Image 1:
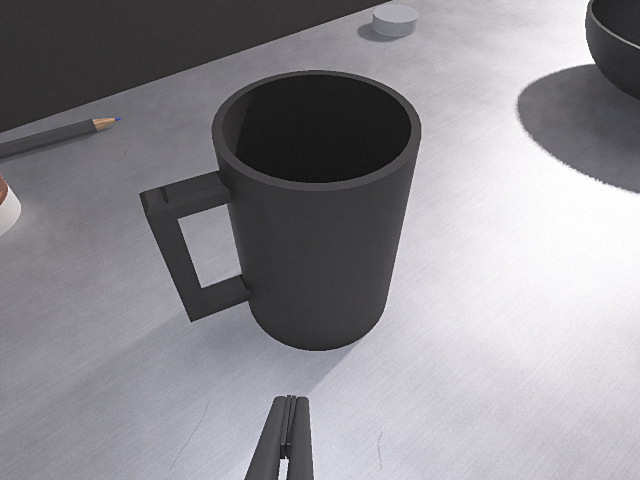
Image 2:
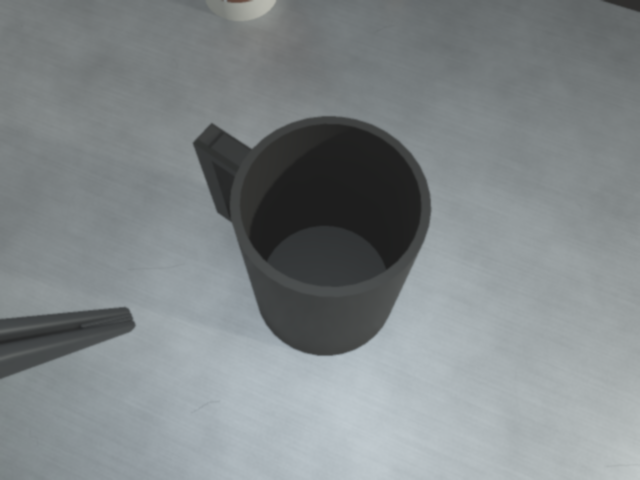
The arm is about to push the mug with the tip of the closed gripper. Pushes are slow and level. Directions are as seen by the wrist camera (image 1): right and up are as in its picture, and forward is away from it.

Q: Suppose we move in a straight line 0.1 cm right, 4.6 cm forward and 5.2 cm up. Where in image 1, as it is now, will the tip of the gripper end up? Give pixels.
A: (302, 223)

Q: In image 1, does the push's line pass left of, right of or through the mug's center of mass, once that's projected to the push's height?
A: Through it

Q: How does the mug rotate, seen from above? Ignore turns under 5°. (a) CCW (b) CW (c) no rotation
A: c

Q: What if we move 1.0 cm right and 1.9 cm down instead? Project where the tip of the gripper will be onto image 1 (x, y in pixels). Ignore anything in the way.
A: (325, 471)

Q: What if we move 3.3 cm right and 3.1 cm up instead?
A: (409, 290)
